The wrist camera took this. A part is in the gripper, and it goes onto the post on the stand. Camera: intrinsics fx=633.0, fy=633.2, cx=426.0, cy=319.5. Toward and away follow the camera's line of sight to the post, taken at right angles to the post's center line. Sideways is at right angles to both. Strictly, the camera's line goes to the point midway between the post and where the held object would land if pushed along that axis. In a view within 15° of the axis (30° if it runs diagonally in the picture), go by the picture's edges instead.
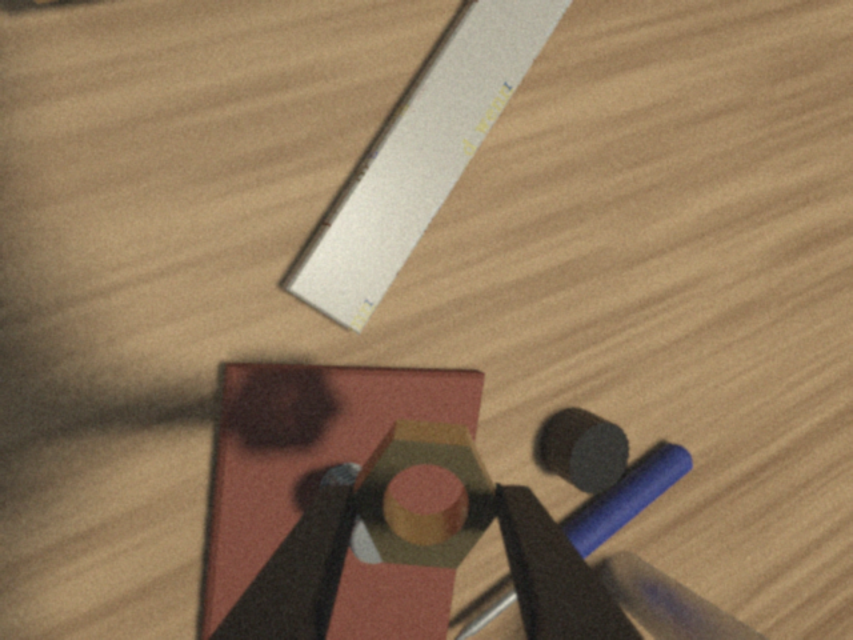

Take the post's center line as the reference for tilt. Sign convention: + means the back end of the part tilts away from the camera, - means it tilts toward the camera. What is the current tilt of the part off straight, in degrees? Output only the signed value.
-17

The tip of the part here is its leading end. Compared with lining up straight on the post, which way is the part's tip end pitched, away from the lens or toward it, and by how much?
Away from the lens, 17°

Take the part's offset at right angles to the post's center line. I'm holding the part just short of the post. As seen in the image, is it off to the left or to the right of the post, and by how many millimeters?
To the right, 12.6 mm

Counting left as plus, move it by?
12.6 mm

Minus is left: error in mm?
12.6 mm

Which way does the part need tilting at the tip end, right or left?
Left

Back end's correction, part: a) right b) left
a

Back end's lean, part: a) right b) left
b

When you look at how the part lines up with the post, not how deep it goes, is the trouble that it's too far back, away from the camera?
No

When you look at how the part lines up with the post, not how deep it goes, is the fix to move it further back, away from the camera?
Yes

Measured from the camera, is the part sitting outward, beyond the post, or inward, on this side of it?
Inward
